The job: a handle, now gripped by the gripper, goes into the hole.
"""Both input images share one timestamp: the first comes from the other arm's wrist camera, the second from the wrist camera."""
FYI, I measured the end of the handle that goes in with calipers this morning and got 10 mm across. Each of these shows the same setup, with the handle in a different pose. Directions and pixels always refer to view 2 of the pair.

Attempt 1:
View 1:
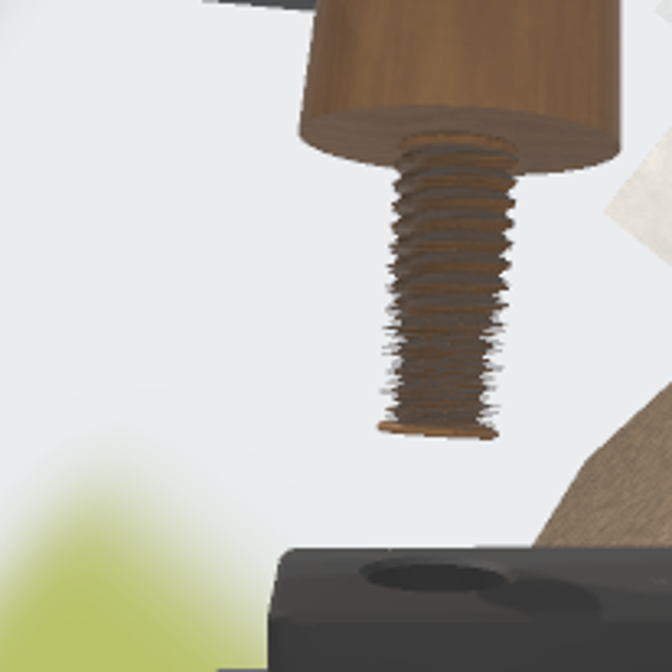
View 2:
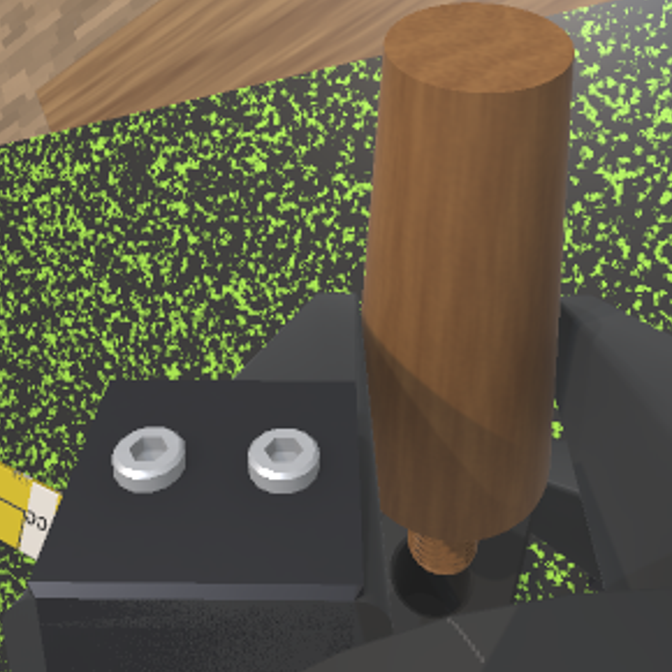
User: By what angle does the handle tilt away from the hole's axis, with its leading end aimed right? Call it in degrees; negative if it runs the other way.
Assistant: 3
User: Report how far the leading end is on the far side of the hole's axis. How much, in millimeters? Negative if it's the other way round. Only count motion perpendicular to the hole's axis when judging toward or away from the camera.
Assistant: -0.3

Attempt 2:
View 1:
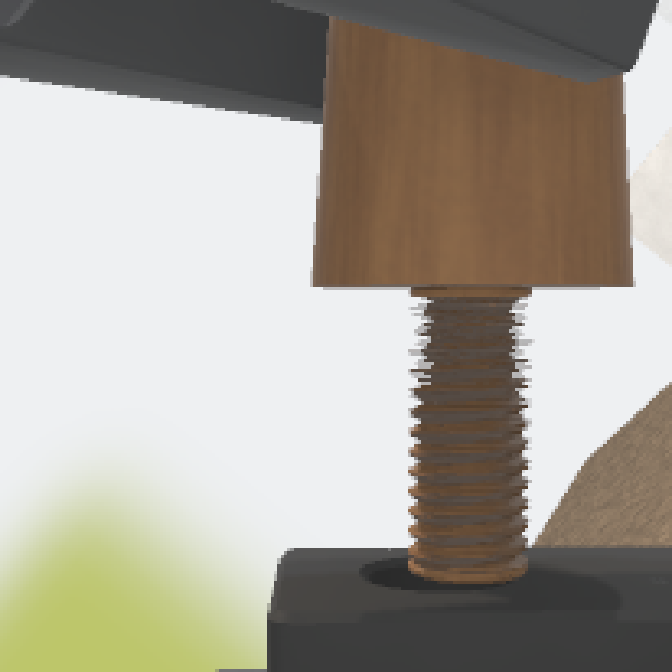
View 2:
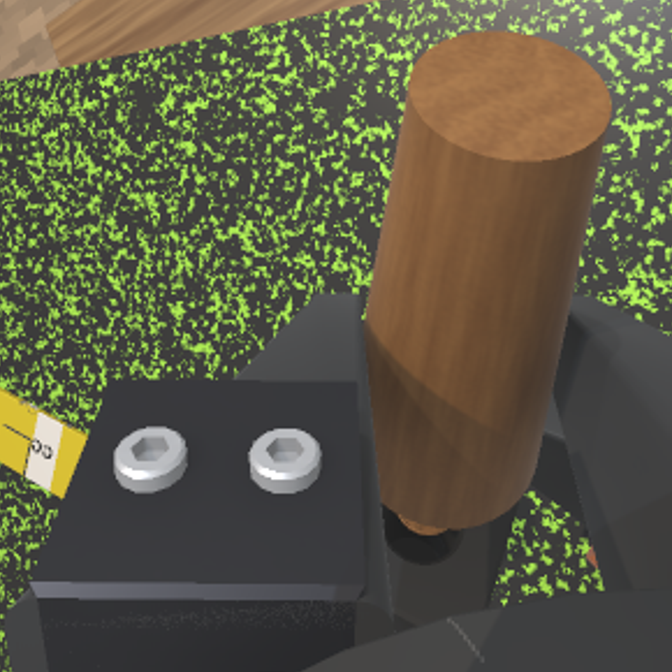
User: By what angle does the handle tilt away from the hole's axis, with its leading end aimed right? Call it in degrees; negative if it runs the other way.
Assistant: 0
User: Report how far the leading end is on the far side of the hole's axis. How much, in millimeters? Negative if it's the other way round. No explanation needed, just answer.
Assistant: 2.4
